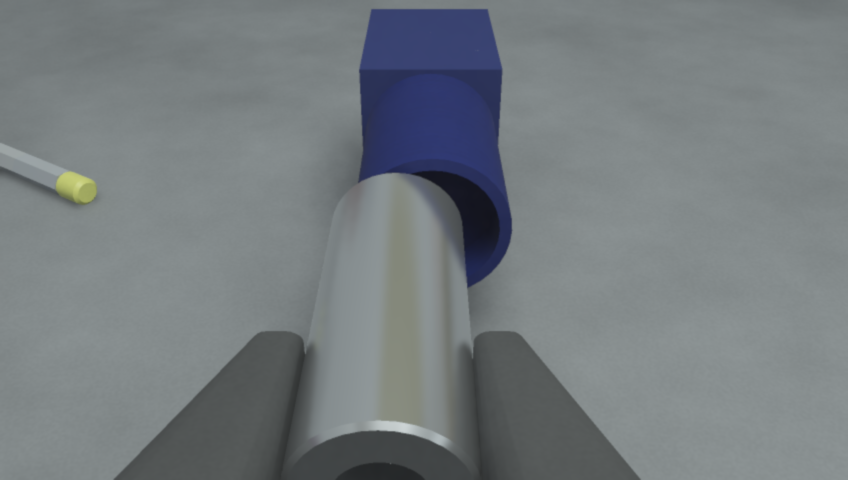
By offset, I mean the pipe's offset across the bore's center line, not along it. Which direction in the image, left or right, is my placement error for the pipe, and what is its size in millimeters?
Left, 6.9 mm

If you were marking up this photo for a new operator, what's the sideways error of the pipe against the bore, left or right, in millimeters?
Left, 6.9 mm

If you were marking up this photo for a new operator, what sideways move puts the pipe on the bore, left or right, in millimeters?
Right, 6.9 mm
